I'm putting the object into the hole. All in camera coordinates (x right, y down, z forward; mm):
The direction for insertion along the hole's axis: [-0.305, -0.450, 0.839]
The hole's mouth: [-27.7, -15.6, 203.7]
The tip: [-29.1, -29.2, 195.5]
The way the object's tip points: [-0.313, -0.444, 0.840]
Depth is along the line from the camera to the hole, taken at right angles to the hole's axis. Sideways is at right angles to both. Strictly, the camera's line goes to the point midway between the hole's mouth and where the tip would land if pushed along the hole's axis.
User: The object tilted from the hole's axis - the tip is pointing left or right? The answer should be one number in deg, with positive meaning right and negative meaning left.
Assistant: -1
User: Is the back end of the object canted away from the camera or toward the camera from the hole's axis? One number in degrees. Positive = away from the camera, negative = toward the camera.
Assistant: 0
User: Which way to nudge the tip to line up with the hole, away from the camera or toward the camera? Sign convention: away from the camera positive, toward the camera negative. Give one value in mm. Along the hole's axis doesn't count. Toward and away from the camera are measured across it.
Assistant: 15.3
